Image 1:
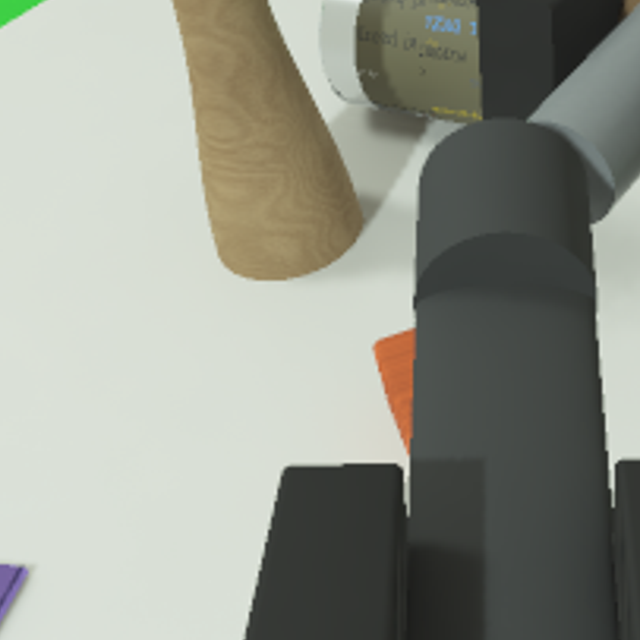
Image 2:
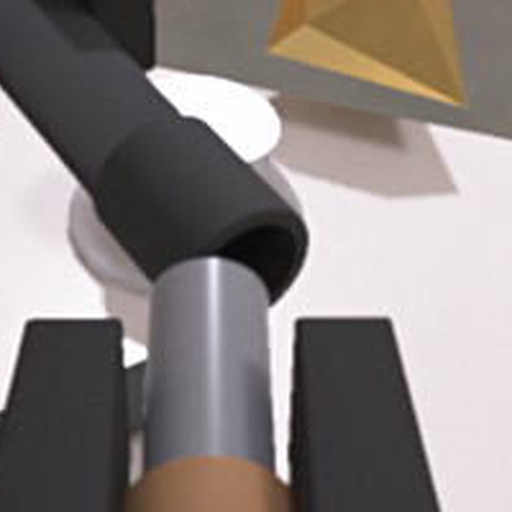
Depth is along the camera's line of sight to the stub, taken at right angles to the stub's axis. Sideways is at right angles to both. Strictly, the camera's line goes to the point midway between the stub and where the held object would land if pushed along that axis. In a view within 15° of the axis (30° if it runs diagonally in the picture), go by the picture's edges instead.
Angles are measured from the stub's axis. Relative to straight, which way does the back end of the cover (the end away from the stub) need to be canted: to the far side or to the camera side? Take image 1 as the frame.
Far side
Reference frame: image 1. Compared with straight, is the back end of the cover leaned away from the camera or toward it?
Toward the camera
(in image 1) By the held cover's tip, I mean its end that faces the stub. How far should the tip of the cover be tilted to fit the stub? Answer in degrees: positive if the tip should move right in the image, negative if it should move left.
+24.5°
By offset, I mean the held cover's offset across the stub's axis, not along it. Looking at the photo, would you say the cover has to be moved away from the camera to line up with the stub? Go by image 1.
No
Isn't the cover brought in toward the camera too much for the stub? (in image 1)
No
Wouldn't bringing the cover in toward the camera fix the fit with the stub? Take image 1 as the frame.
Yes
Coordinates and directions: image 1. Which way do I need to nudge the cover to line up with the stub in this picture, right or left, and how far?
Right, 3.2 mm
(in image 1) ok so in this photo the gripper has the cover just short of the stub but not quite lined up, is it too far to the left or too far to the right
too far to the left
